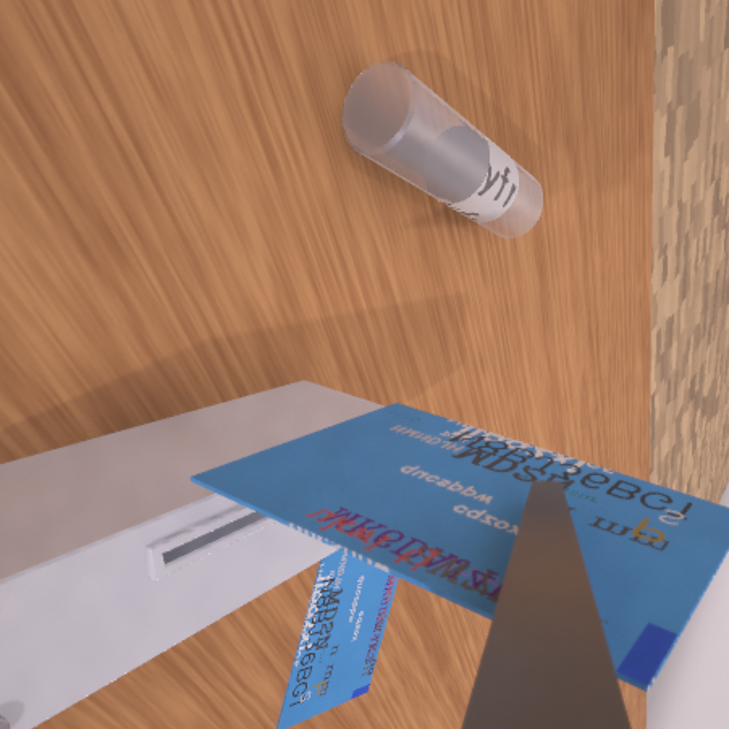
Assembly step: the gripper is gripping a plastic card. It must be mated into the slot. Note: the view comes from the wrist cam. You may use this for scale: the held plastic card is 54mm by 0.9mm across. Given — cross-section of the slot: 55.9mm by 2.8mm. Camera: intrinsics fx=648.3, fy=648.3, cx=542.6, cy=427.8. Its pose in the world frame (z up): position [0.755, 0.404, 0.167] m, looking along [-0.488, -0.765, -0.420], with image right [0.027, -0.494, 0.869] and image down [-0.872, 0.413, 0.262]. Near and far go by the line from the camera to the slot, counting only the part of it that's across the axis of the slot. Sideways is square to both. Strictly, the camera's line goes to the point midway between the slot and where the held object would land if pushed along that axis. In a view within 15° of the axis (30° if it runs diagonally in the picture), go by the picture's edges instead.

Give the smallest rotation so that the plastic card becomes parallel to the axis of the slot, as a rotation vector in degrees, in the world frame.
[0, 0, 0]
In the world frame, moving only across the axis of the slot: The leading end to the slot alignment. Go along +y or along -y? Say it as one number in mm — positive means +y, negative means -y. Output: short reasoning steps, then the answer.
Move down in the image ≈ 18.0 mm, along [-0.70, 0.72, 0.00]
Move farther from the camera ≈ 20.7 mm, along [-0.72, -0.70, 0.00]
y: 18.0 × 0.72 + 20.7 × -0.7 = -1.5 mm
Final answer: -1.5
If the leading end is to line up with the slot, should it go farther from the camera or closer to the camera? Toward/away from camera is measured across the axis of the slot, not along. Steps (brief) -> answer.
Leading end at x=310, y=435, slot at x=275, y=508
Gap along the axis ≈ 19.1 mm
Pushed straight in, it lands at x=248, y=412
Its miss has a component of 67.8 px closer to the camera
Scale that way ≈ 3.27 px/mm
Offset = 67.8 / 3.27 = 20.7 mm
Final answer: farther
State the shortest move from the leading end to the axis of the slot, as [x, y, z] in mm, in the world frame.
[-27.4, -1.5, 0.0]
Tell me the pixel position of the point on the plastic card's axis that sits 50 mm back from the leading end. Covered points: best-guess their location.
x=512, y=510
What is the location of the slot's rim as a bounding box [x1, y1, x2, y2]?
[163, 466, 357, 565]
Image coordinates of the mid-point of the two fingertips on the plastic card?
x=546, y=512
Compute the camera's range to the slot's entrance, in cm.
17.3 cm
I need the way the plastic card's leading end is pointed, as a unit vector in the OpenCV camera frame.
[-0.87, -0.26, 0.42]
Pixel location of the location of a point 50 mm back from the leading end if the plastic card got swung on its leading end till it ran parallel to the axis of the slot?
x=512, y=510
